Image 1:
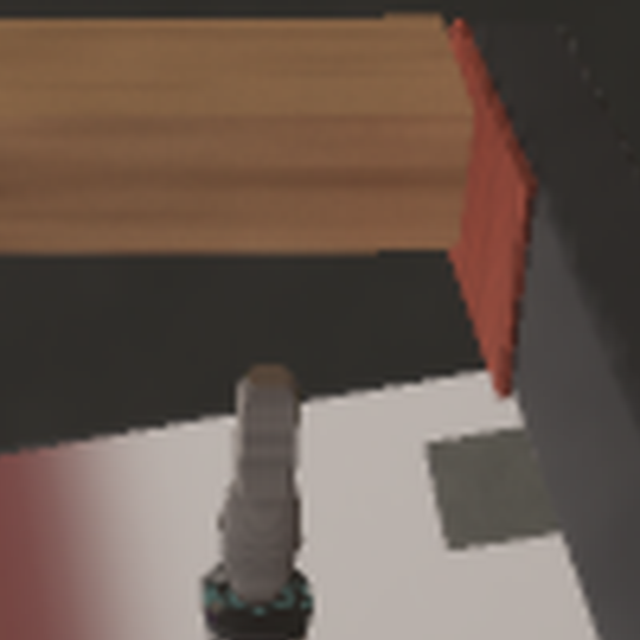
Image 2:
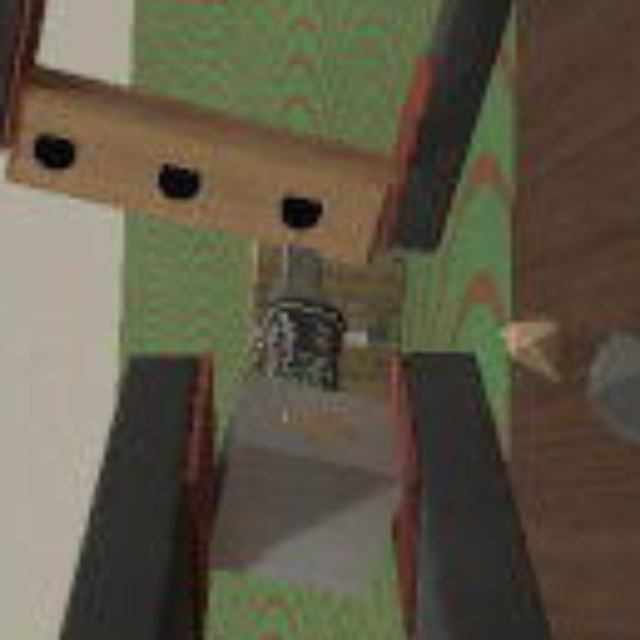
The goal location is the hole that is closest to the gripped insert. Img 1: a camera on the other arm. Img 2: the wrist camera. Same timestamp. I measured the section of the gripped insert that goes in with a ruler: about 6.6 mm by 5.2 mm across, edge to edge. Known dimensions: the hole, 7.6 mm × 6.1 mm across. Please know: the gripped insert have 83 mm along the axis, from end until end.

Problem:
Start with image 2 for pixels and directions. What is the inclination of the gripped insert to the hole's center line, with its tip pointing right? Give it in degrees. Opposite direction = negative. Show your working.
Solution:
Tip at (301, 253)
50 mm back along its center line: (302, 390)
If it were straight, that would be at (302, 391)
The difference has a component of 0.5 px left
At about 7.57 px/mm, that's 0.5 / 7.57 = 0.1 mm
Its rear end leans asin(0.1 / 50) = 0° that way
=> 0
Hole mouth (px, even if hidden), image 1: (281, 204)
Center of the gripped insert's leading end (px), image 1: (270, 377)
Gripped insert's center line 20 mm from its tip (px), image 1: (261, 520)
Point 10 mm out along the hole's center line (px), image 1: (276, 287)
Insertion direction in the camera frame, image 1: [-0.01, -0.85, -0.53]
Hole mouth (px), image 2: (300, 210)
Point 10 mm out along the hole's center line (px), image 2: (301, 230)
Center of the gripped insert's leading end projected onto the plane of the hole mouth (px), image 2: (300, 209)
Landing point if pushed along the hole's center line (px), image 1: (280, 205)
